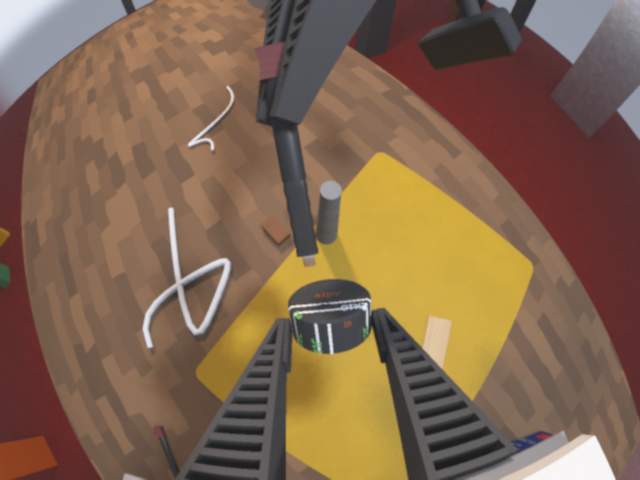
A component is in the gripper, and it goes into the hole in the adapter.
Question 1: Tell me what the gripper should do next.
Swing the component's rear end 3.4 degrees right, pivoting on its leading end. Move the component 4.0 mm right. Then push it straight in.
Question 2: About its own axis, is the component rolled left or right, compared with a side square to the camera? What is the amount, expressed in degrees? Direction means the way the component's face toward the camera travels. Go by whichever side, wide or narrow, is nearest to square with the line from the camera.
Can't tell exactly from this view: probably between 27.0 degrees left and 12.0 degrees right. A closer look or another angle would help.
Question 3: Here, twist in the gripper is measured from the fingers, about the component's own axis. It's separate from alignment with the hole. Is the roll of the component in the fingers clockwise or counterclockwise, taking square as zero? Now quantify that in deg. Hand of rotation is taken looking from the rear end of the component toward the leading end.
Hard to tell from this view: probably between 46.0 degrees clockwise and 7.0 degrees clockwise. A closer look or another angle would help.
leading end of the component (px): (310, 266)
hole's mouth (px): (325, 304)
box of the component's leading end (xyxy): [305, 264, 315, 267]
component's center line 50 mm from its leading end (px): (284, 126)
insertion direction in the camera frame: [0.10, 0.94, 0.33]
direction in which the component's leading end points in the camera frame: [0.16, 0.93, 0.34]
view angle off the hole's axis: 57.6 degrees
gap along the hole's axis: 17.5 mm
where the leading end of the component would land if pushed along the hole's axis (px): (315, 306)
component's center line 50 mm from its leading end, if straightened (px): (293, 124)
